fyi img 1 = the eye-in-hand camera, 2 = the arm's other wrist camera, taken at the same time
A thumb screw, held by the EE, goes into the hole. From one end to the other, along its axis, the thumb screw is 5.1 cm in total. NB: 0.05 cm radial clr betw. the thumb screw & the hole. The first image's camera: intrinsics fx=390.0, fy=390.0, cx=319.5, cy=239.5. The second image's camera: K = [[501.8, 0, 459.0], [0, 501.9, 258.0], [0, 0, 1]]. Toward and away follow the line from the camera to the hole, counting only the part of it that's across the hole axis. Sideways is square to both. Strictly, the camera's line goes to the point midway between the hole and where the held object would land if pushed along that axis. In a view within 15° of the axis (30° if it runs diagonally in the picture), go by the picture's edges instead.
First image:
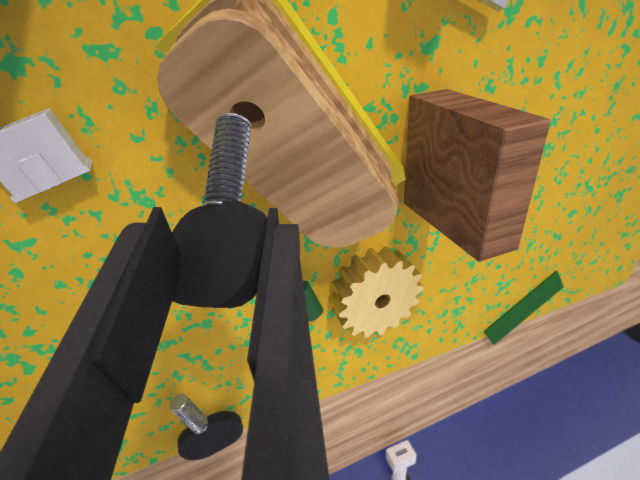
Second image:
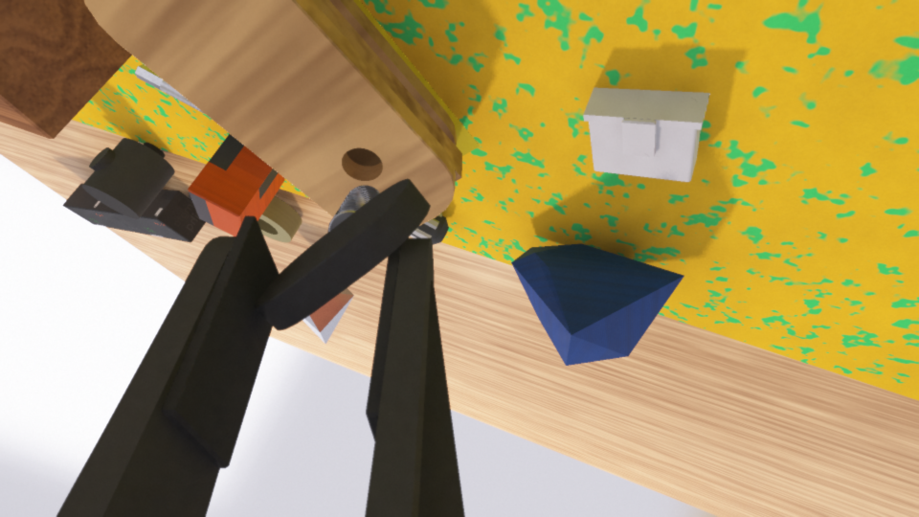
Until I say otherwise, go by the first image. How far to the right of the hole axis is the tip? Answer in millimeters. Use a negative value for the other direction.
-3.2

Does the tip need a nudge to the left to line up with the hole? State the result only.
no

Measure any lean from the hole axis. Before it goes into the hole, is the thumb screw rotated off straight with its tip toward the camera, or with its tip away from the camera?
It's rotated with its tip toward the camera.

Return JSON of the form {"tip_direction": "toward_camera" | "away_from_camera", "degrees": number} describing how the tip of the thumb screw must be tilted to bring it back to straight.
{"tip_direction": "away_from_camera", "degrees": 28}

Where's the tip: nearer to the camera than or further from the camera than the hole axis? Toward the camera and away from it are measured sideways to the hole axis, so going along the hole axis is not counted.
nearer

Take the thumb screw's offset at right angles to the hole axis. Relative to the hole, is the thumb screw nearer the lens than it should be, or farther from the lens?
Nearer

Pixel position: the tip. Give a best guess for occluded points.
(234, 122)

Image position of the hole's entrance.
(247, 117)

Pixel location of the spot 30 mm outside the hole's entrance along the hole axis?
(231, 180)

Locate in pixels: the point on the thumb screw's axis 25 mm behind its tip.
(221, 206)

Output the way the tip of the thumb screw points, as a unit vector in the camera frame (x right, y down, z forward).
[0.08, -0.97, 0.24]

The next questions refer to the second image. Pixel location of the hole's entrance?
(362, 165)

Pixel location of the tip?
(365, 203)

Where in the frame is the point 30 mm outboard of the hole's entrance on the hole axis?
(343, 247)

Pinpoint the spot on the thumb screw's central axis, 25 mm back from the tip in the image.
(352, 231)

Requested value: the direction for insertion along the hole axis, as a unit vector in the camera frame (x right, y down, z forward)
[0.01, -0.74, 0.67]

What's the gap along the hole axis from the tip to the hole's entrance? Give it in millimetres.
9.9 mm

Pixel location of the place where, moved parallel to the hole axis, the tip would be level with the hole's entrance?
(370, 178)

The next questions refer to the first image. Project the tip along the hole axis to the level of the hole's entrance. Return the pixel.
(239, 103)

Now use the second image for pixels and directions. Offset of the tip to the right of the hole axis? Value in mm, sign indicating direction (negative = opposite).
2.9

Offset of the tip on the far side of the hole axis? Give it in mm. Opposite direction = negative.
3.9
